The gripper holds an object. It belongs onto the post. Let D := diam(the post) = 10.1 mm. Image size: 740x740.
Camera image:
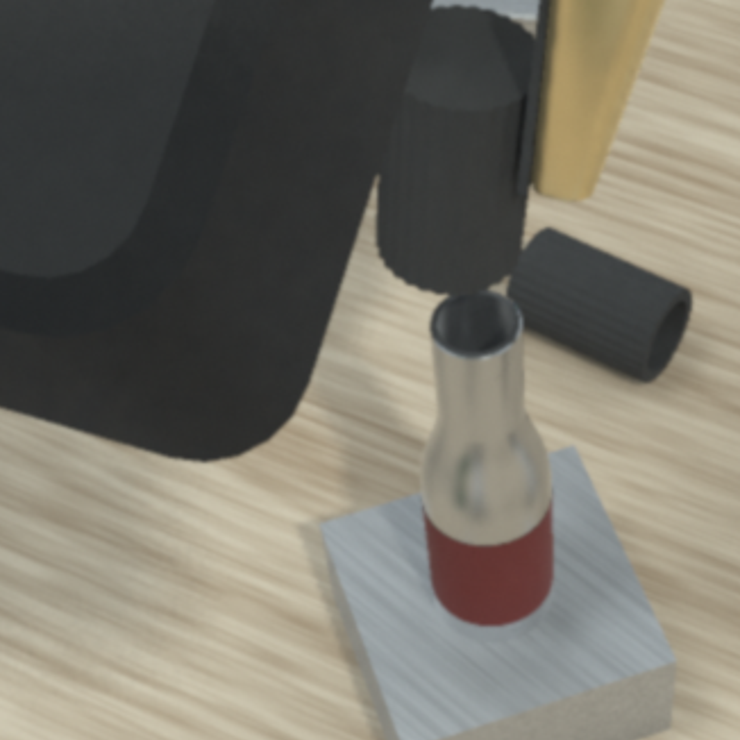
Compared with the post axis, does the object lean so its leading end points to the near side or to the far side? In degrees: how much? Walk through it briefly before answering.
If it were straight, the object would be seen about 43° from end-on
It's seen about 46° from end-on
Its back end leans 46 - 43 = 3° to the far side, so its leading end points to the near side
Answer: 3 deg to the near side
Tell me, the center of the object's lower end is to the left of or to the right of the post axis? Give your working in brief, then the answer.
Leading end at (448, 242), post at (475, 322)
Gap along the axis ≈ 8.7 mm
Pushed straight on, it lands at (453, 298)
Its miss has a component of 20.3 px left
Scale that way ≈ 9.19 px/mm
Offset = 20.3 / 9.19 = 2.2 mm
Answer: Left
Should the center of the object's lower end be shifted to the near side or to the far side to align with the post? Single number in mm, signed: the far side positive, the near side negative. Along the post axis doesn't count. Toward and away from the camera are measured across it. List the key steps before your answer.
Leading end at (448, 242), post at (475, 322)
Gap along the axis ≈ 8.7 mm
Pushed straight on, it lands at (453, 298)
Its miss has a component of 26.2 px to the far side
Scale that way ≈ 7.05 px/mm
Offset = 26.2 / 7.05 = 3.7 mm
Answer: -3.7
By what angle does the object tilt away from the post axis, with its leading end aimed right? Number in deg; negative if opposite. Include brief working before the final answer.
Leading end at (448, 242)
20 mm back along its center line: (460, 92)
If it were straight, that would be at (437, 100)
The difference has a component of 24.0 px right
At about 10.34 px/mm, that's 24.0 / 10.34 = 2.3 mm
Its back end leans asin(2.3 / 20) = 7° that way, so its leading end points left
Answer: -7
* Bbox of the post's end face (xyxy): [429, 287, 521, 358]
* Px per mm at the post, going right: 9.2
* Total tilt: 7 deg
